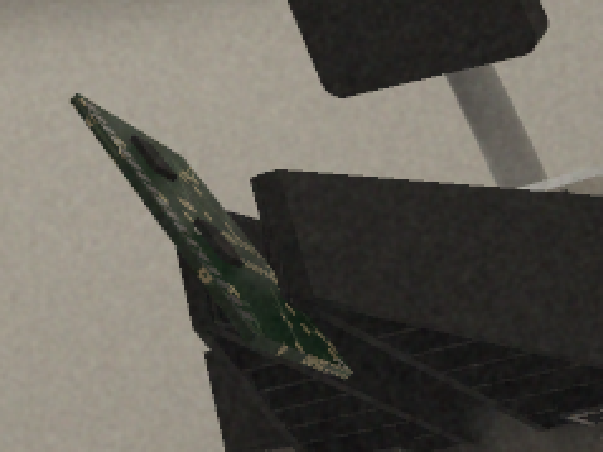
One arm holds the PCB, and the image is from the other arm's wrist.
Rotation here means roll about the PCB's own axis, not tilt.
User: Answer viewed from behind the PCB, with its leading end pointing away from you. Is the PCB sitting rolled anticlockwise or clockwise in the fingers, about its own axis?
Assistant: clockwise
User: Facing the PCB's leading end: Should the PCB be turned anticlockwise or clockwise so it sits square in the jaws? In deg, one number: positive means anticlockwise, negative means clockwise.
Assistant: -27
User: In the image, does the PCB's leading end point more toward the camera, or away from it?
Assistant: toward
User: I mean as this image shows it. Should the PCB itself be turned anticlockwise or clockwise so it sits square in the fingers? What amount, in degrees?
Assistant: clockwise, 27°
